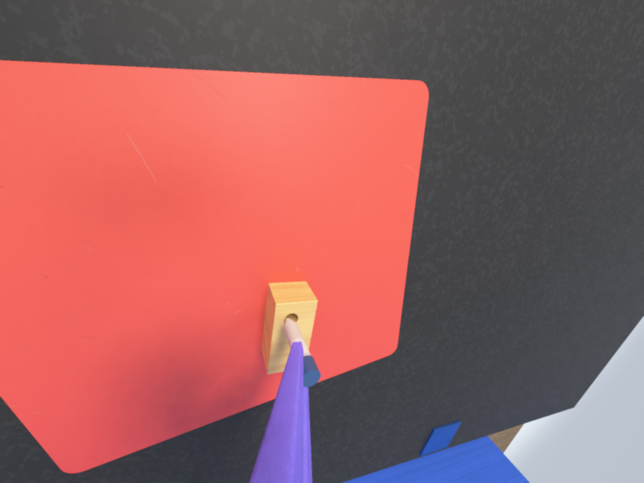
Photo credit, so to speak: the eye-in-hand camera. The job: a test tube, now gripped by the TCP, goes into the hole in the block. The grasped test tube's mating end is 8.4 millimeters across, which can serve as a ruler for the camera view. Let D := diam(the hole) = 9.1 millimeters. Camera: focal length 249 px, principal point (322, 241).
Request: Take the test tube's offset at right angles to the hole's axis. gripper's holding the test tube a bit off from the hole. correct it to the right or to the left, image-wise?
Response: to the right
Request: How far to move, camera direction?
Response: 1 mm away from the camera.
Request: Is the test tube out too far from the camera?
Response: No
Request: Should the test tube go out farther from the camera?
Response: Yes
